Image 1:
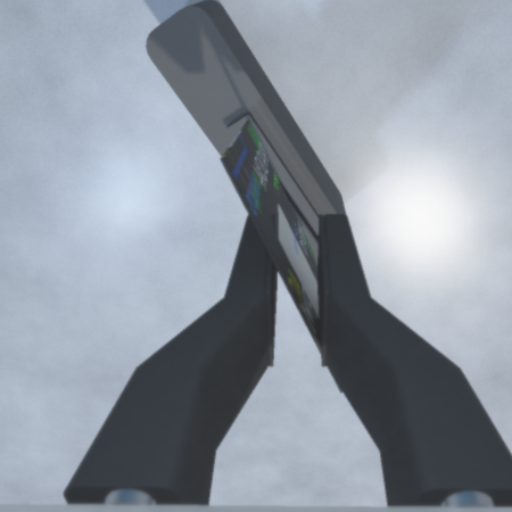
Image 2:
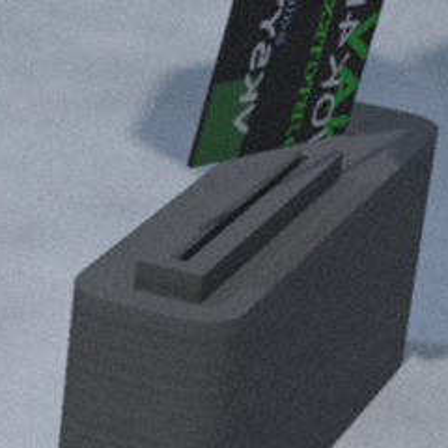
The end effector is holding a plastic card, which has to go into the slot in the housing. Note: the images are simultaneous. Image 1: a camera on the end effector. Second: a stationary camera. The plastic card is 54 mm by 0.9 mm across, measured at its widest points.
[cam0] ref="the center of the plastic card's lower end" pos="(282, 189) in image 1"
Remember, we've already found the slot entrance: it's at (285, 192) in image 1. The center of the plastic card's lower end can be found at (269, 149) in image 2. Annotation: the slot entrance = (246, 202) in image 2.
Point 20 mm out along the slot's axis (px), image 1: (285, 215)
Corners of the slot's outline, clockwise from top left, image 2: (176, 255), (299, 152), (309, 154), (187, 257)
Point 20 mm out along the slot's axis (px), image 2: (262, 70)
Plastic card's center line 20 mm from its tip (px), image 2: (308, 17)
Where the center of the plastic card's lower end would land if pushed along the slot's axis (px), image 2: (263, 196)
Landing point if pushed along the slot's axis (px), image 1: (282, 182)
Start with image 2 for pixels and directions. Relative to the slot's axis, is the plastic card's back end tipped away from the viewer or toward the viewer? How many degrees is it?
Away, 6°
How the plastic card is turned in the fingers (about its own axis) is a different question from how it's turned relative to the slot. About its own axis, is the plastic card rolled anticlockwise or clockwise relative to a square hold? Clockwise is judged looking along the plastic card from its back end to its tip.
Anticlockwise
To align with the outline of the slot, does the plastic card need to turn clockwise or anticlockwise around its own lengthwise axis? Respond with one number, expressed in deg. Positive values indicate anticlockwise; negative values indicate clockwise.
7
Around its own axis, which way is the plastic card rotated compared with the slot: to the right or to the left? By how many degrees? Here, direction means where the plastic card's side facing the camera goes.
Left, 7°
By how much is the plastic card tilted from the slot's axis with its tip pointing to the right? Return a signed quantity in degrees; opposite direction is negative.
-9
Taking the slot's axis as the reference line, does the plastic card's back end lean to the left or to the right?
Right
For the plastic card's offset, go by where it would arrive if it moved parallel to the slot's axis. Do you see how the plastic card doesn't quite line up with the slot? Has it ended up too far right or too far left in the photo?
It's ended up too far right.
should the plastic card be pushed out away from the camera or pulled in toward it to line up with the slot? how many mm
pulled in toward the camera, 3.5 mm
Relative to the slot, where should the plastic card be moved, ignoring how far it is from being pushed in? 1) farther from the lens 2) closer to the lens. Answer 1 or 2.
2
